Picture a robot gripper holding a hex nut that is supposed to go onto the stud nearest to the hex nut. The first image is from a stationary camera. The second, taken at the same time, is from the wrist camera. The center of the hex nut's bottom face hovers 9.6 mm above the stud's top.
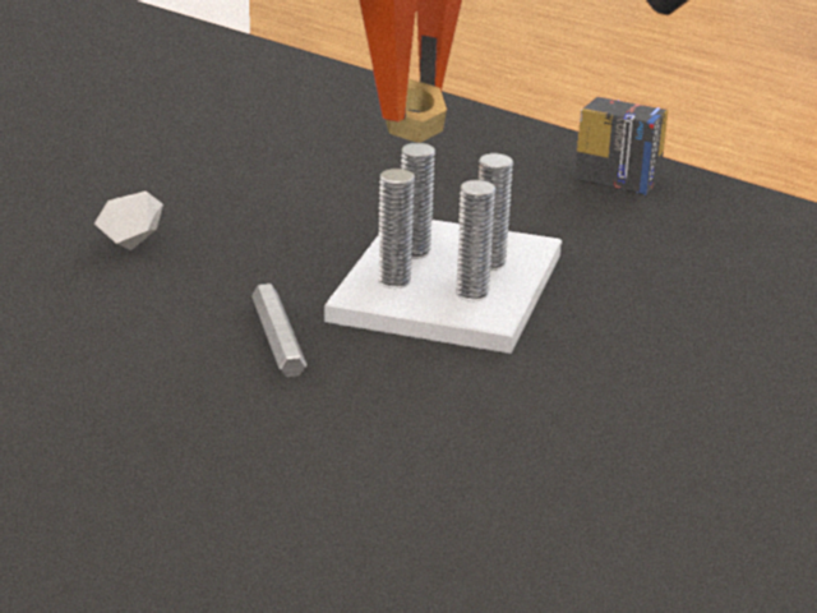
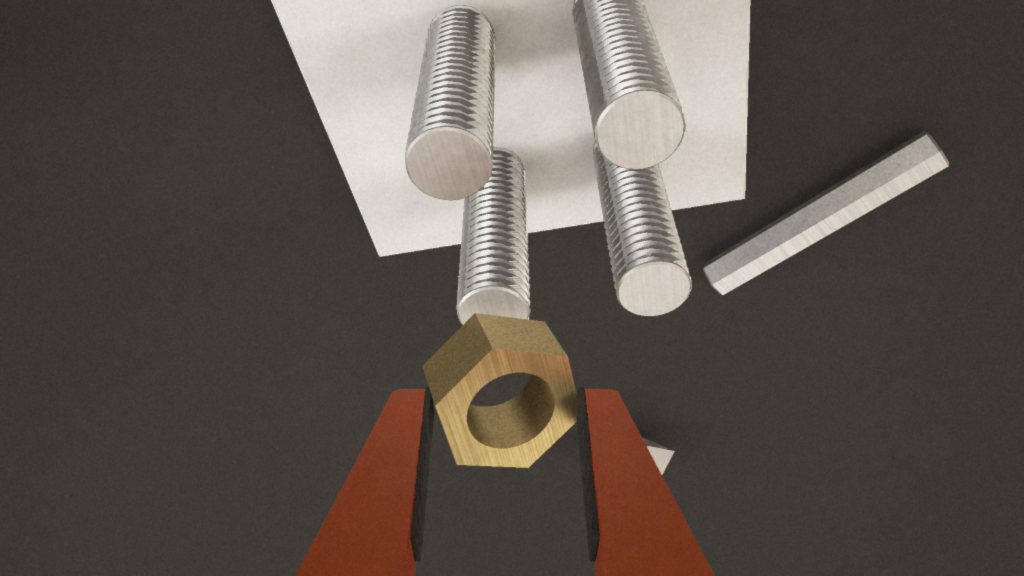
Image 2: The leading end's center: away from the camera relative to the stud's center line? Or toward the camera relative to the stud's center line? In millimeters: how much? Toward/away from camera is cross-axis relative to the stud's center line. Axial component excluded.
away, 3 mm

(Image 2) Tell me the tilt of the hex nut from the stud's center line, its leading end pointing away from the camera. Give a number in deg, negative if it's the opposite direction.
+16

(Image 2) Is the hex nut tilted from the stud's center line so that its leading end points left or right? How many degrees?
left, 15°

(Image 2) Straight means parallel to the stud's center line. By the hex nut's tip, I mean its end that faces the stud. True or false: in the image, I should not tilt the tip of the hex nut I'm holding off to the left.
True
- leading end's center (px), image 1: [412, 122]
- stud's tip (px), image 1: [418, 149]
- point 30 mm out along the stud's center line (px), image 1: [421, 67]
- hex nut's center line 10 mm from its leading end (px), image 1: [416, 100]
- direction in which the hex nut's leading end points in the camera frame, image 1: [-0.12, 0.65, 0.75]
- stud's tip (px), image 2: [493, 314]
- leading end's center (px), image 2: [492, 371]
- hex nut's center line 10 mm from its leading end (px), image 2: [511, 410]
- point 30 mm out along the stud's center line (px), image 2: [490, 480]
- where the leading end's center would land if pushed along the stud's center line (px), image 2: [493, 325]
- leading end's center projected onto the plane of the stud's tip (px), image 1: [411, 147]

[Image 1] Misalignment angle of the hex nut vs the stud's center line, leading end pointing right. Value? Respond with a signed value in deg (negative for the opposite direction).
-6

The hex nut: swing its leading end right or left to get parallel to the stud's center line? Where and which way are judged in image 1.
right

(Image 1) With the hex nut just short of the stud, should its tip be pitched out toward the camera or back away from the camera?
Out toward the camera
